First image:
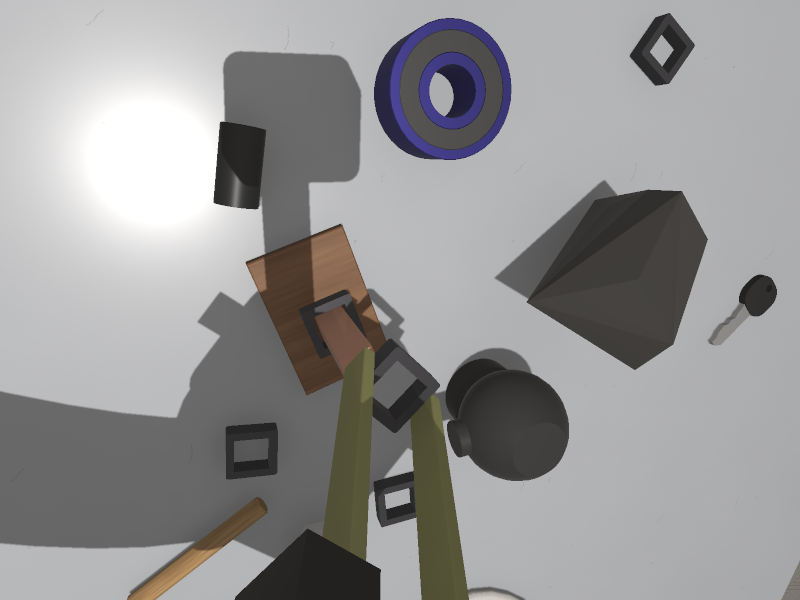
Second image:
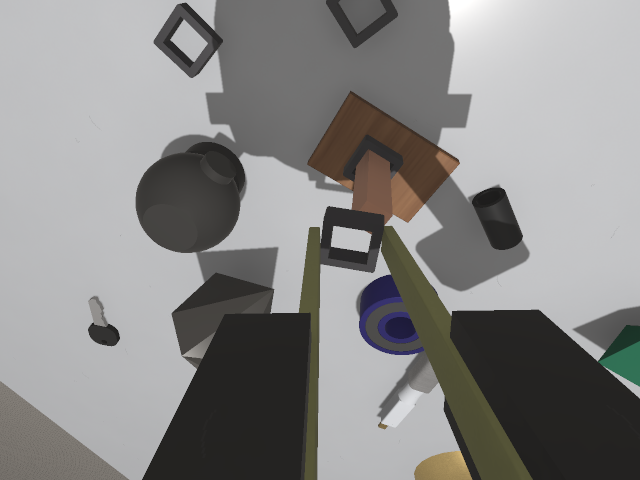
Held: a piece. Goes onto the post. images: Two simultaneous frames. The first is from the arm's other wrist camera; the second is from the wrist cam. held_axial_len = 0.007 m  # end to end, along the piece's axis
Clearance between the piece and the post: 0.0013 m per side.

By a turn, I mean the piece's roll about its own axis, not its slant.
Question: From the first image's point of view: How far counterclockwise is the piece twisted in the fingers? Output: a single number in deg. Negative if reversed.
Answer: -6.4
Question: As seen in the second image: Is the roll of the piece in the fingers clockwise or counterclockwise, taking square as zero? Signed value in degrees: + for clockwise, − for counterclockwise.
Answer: 6.4
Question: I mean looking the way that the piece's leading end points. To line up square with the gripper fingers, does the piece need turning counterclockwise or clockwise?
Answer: counterclockwise
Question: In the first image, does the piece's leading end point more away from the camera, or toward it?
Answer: away
